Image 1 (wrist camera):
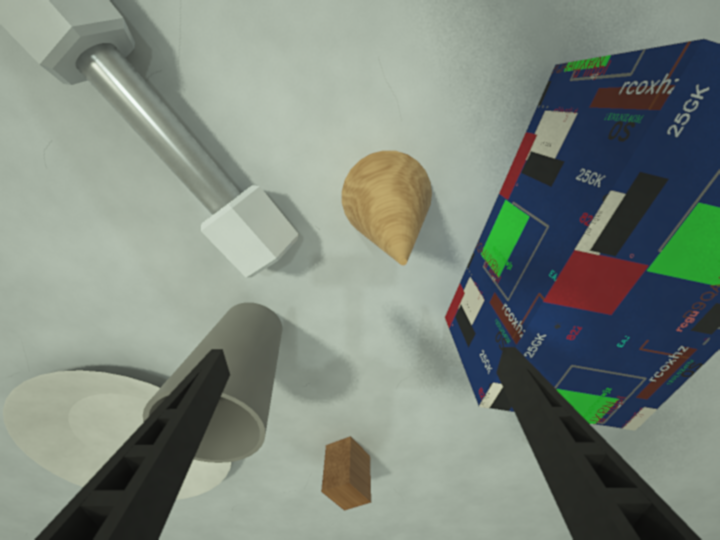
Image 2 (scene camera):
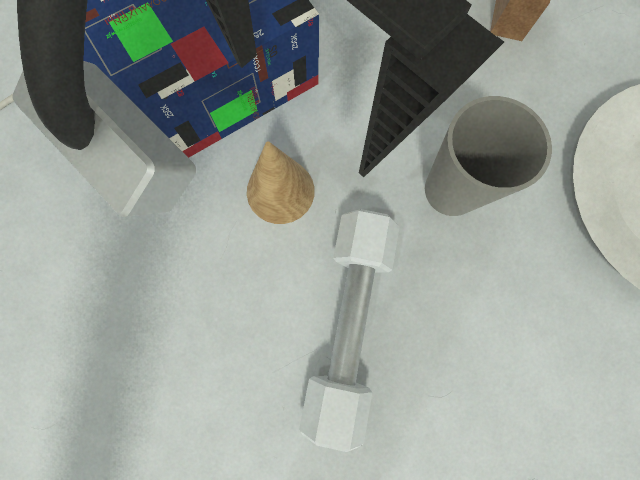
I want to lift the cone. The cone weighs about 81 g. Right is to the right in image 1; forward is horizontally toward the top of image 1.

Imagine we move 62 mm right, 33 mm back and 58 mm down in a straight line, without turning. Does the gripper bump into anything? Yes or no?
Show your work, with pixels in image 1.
Path of the gripper's tip: [362, 361] to [465, 330]
Height above the table: 144 mm to 87 mm
After 78 mm, a finger hits the box at [545, 342].
Answer: Yes
